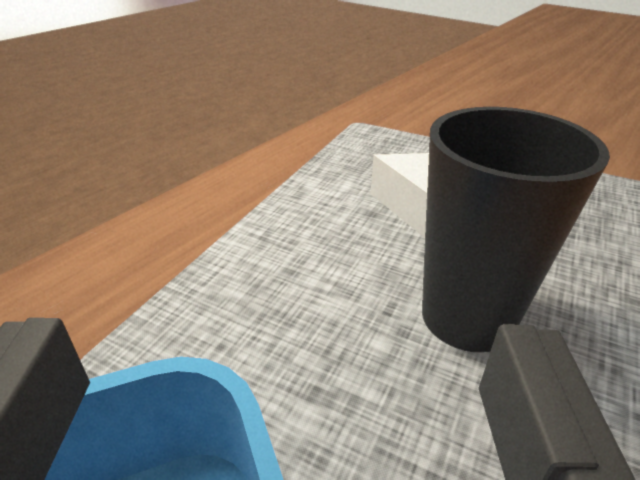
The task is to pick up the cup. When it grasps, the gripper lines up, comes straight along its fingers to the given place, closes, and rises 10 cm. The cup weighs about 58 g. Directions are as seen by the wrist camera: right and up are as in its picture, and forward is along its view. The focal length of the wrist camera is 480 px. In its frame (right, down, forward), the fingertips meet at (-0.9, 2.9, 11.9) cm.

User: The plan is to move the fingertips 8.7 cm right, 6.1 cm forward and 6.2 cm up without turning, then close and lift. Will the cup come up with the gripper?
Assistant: Yes

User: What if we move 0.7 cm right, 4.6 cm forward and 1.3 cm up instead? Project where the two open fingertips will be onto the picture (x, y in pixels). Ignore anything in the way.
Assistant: (165, 282) and (461, 286)
